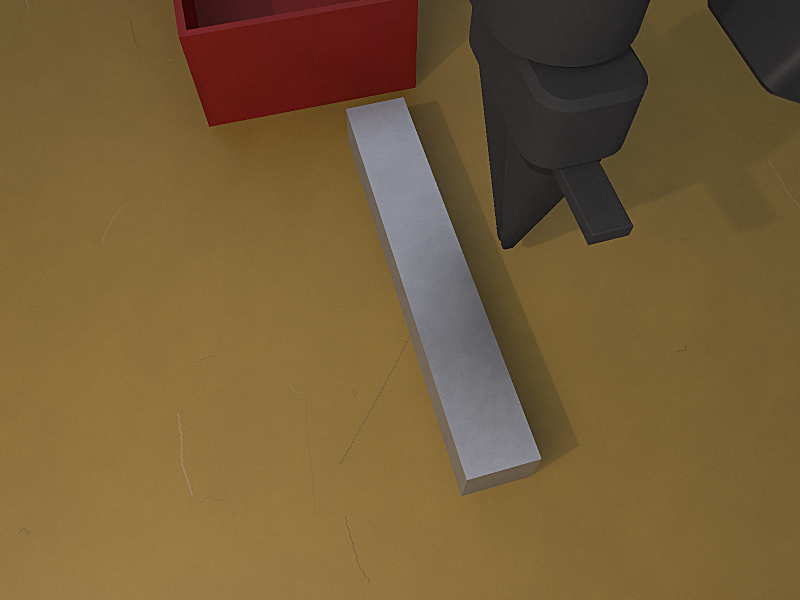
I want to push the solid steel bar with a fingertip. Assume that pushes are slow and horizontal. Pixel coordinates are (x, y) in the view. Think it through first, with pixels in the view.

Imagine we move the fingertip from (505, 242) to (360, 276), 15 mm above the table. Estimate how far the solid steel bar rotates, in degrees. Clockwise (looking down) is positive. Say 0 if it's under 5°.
Center of mass: (429, 274)
Looking along the push, its line passes 6 mm right of the center of mass.
Pushing on the right turns it counterclockwise.
Answer: -20
